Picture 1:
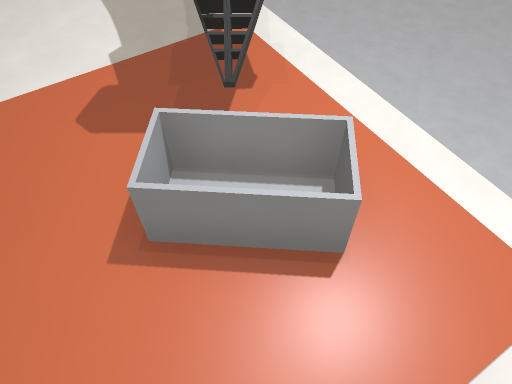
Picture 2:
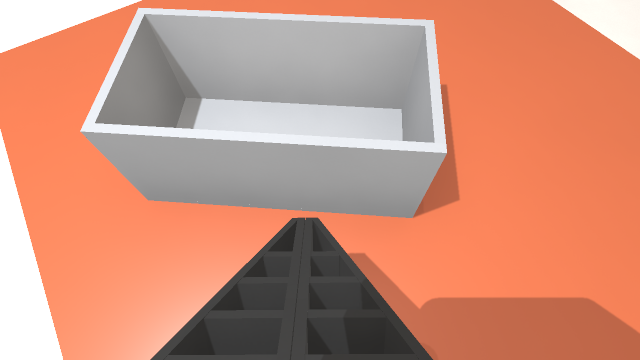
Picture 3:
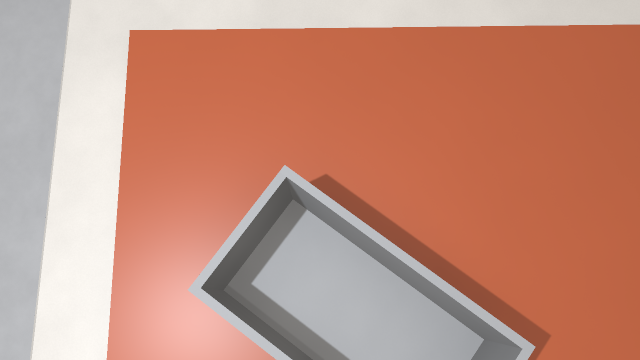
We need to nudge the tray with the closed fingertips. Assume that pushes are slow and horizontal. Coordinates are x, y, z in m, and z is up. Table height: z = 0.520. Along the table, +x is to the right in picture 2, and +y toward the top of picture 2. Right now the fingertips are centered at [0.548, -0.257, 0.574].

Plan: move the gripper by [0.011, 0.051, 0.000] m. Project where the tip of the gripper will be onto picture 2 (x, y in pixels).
[335, 113]

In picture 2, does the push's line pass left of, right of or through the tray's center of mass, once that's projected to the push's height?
Right of it

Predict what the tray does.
It slides, and turns counterclockwise by about 15° (seen from above).

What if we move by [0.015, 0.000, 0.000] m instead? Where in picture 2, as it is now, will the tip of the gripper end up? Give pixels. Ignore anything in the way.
[353, 240]

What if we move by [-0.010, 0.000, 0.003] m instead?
[275, 238]

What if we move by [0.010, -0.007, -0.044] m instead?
[335, 291]

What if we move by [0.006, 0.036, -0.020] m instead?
[324, 174]

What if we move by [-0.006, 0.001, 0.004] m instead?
[287, 234]

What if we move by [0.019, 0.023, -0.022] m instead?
[355, 204]

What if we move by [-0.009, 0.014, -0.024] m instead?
[286, 227]
